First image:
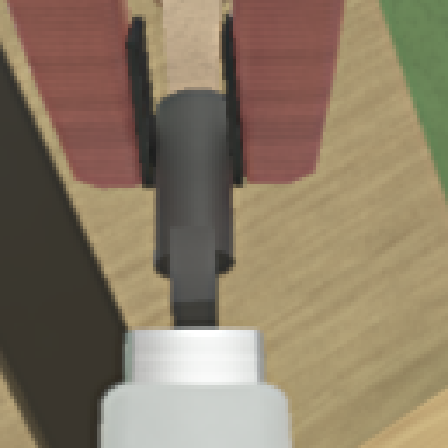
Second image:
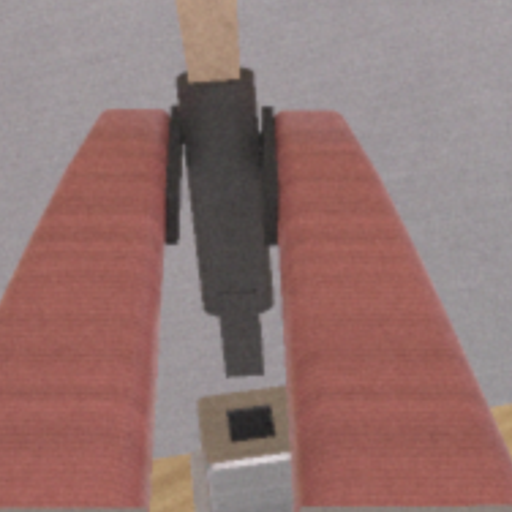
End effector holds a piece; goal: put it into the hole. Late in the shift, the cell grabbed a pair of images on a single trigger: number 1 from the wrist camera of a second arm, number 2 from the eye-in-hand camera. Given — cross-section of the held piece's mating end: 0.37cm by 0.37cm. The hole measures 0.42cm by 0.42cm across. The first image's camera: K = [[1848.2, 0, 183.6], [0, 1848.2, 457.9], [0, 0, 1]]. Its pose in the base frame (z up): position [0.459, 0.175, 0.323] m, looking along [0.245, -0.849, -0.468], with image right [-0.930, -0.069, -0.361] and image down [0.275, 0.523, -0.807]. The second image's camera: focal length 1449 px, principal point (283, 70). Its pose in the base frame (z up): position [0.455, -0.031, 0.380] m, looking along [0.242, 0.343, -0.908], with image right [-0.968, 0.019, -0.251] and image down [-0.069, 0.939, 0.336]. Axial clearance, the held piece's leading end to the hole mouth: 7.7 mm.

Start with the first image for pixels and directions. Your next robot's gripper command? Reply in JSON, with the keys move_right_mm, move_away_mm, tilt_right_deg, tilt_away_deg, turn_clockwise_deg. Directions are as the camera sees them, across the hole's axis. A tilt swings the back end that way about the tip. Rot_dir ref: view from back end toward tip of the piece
{"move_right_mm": 0.0, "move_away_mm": -0.1, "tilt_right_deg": 0, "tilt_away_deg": 0, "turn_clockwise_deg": -5}

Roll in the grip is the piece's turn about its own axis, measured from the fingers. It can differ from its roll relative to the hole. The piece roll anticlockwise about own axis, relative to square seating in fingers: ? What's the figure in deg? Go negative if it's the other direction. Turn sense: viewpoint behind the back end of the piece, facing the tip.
0

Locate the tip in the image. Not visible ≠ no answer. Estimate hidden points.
(194, 319)

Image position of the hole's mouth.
(194, 379)

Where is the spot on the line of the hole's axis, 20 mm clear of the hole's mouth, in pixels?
(193, 230)

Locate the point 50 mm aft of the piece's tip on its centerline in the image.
(192, 14)

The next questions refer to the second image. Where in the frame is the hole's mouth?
(250, 423)

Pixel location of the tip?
(244, 364)

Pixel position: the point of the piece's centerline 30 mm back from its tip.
(217, 102)

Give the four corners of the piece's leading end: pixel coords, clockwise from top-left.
(225, 352), (263, 350), (264, 375), (225, 378)

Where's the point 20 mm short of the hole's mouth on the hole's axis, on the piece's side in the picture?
(234, 265)

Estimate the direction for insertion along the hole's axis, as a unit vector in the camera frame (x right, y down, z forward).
[0.07, 0.86, 0.51]

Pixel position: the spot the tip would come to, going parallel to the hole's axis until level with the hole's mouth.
(251, 422)

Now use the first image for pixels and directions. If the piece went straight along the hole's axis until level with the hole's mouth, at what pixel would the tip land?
(195, 380)
